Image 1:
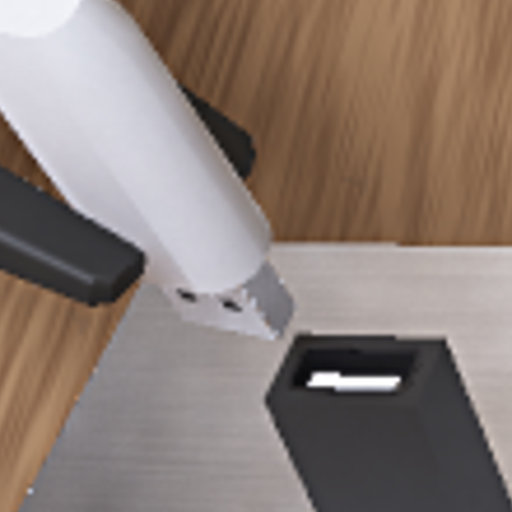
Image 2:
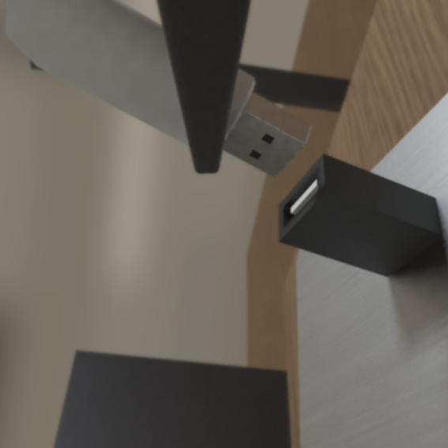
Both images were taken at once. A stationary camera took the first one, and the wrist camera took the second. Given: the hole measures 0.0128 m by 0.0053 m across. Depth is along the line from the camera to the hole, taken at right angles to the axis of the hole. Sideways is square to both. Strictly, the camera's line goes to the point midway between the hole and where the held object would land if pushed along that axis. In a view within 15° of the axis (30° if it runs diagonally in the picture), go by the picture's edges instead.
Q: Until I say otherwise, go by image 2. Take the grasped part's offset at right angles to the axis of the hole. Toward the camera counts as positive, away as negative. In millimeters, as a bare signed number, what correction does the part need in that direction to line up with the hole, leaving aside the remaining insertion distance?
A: -7
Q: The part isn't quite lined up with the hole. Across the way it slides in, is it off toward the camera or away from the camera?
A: toward
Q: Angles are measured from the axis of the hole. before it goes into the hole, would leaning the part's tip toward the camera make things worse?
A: yes
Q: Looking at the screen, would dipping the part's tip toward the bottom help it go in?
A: No
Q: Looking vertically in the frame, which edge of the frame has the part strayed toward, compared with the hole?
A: The top edge
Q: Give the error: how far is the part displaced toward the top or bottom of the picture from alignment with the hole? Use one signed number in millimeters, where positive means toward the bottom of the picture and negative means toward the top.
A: -7 mm
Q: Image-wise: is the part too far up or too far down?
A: Too far up
